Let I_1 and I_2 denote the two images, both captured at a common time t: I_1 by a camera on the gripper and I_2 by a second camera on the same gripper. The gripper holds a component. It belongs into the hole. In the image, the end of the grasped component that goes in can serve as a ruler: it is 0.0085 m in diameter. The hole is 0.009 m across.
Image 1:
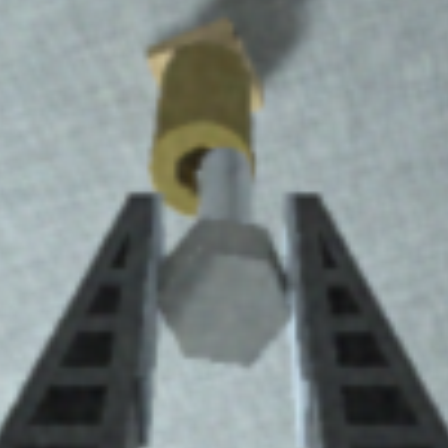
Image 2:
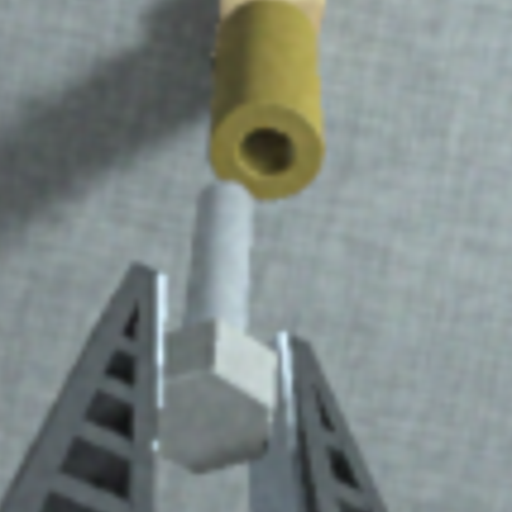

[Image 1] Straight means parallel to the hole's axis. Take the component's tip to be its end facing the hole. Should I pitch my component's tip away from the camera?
No.
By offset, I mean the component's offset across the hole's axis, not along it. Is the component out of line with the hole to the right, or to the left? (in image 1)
right
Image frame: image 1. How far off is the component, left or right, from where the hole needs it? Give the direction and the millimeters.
4.1 mm right
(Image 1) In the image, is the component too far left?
No
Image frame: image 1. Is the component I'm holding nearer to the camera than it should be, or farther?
It's nearer than it should be.
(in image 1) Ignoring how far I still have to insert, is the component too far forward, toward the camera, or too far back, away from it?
It's too far forward.
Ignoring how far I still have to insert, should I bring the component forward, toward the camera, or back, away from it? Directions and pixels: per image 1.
I should bring it back.
